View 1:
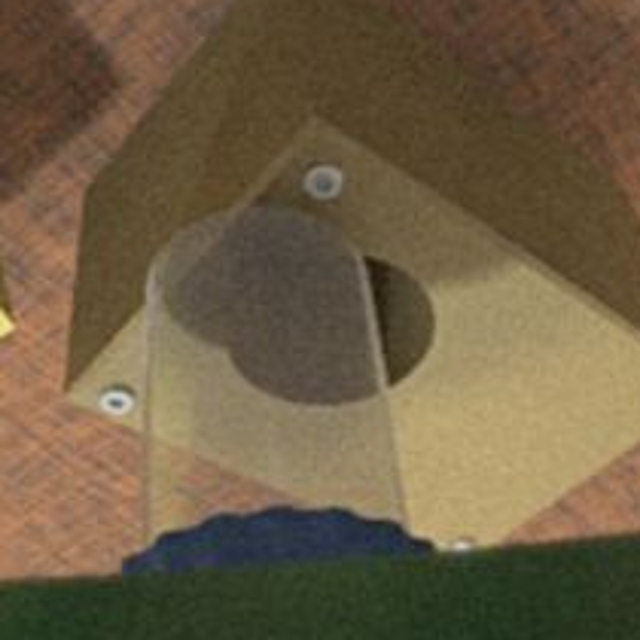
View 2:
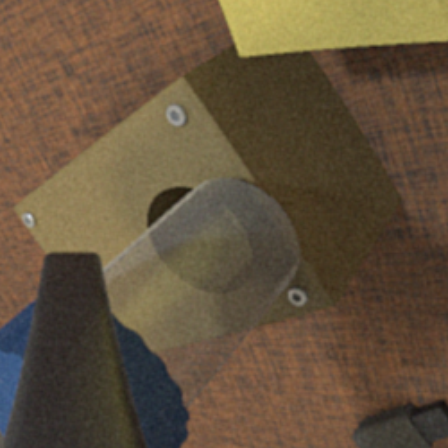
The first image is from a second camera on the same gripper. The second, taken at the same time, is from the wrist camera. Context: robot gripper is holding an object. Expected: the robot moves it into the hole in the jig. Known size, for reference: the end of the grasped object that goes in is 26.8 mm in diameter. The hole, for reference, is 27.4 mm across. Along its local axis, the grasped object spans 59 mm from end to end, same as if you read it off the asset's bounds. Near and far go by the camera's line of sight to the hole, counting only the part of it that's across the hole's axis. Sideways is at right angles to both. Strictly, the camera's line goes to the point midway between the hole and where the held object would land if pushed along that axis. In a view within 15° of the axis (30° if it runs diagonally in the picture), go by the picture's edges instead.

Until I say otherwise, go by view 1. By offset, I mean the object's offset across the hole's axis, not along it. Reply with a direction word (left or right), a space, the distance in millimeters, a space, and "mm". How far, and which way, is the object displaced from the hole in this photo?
left 8.6 mm
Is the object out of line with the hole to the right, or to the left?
left
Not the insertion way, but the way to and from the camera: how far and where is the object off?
10.7 mm too close to the camera
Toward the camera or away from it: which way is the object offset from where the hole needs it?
Toward
